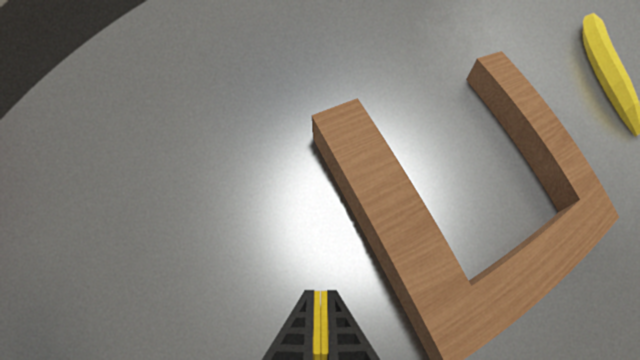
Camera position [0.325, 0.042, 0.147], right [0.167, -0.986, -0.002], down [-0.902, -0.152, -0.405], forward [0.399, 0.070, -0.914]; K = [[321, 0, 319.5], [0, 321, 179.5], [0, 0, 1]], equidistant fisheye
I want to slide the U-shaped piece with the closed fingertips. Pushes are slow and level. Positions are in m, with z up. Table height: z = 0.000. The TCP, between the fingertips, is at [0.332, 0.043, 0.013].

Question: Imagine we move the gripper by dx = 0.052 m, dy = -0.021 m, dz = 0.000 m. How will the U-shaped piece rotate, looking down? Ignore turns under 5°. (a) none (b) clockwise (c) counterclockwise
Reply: b
